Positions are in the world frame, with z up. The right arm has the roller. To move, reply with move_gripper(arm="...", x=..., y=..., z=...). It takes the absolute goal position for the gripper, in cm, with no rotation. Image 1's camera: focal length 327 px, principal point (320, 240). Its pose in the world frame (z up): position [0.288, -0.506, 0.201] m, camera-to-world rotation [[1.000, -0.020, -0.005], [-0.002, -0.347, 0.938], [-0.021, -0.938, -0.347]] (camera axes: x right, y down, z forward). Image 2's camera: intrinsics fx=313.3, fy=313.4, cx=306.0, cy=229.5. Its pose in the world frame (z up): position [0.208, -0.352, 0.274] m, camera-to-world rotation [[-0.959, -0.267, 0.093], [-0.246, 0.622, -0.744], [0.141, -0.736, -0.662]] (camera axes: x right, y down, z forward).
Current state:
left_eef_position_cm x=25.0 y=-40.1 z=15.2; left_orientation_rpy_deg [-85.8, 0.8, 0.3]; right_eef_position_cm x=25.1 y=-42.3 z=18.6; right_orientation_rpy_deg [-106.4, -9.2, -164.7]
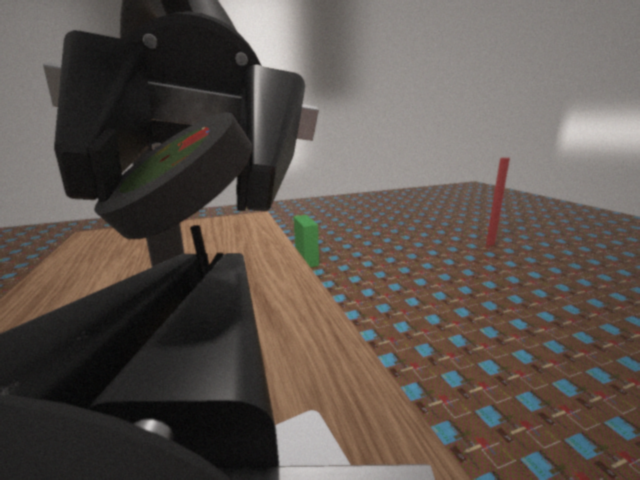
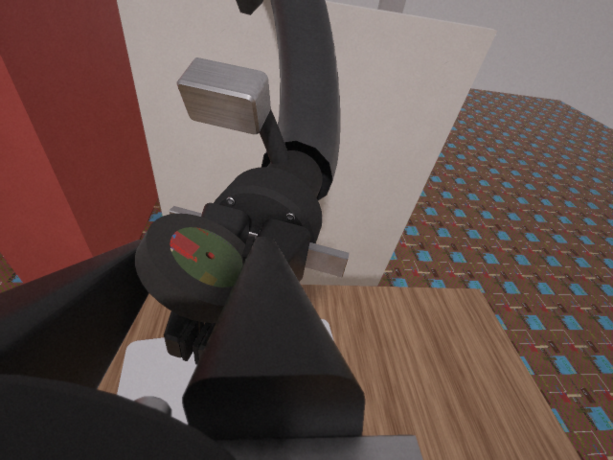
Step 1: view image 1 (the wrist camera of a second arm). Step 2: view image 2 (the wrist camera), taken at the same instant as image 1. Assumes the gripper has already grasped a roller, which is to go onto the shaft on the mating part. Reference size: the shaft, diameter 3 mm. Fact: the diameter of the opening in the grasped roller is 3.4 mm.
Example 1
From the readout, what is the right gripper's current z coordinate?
18.6 cm
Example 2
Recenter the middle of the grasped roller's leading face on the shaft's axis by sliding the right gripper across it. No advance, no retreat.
move_gripper(arm="right", x=25.1, y=-42.4, z=18.6)
